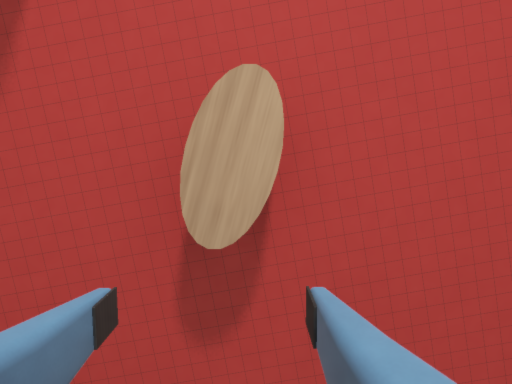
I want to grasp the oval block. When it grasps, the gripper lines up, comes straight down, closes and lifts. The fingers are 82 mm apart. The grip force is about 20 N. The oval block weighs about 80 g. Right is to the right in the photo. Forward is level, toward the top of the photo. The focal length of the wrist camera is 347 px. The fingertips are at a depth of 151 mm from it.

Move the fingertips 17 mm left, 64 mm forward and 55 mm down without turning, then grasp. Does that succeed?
No

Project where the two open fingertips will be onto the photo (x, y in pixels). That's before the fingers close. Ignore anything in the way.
(120, 158) and (263, 157)
